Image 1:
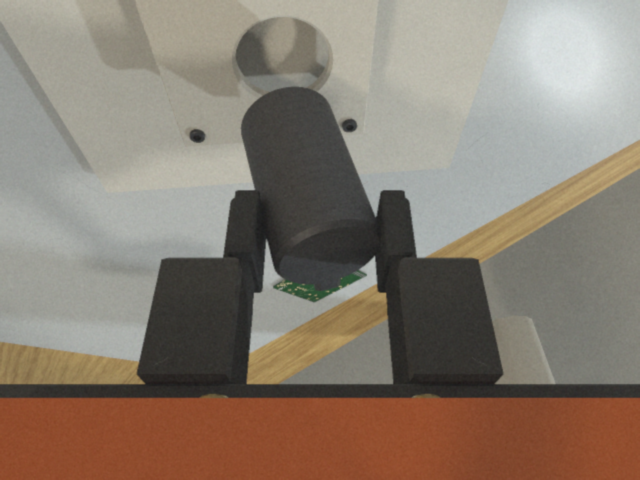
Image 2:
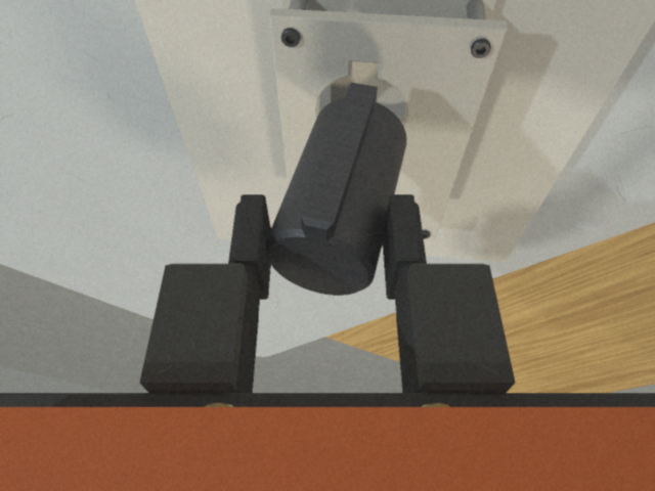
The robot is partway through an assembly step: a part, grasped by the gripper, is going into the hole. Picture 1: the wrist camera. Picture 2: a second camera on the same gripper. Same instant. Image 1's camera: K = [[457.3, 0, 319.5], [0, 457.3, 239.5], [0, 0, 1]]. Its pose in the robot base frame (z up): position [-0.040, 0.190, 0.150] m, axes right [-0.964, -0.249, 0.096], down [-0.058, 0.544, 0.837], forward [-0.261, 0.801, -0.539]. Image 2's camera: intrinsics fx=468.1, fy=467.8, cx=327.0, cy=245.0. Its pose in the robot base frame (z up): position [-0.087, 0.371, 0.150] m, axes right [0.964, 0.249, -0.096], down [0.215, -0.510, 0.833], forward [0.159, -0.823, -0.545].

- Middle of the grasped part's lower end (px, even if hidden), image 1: [286, 122]
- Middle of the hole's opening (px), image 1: [283, 63]
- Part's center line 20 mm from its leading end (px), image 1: [303, 174]
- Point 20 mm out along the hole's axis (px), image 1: [287, 110]
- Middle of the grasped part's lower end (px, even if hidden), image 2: [361, 133]
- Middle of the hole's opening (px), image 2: [361, 113]
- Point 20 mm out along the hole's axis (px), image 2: [357, 159]
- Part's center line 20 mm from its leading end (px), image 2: [344, 184]
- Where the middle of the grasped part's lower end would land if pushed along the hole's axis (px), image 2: [364, 95]
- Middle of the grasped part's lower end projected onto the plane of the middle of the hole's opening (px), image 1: [283, 84]

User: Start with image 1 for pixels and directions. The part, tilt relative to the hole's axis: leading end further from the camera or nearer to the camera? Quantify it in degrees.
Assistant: 0°

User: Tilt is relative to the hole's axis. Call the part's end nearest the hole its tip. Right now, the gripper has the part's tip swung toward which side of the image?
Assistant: Left

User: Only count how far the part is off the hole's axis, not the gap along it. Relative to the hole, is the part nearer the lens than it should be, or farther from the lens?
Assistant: Farther

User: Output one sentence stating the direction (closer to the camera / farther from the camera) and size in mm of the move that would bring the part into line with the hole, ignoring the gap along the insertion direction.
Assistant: Move it 7 mm closer to the camera.
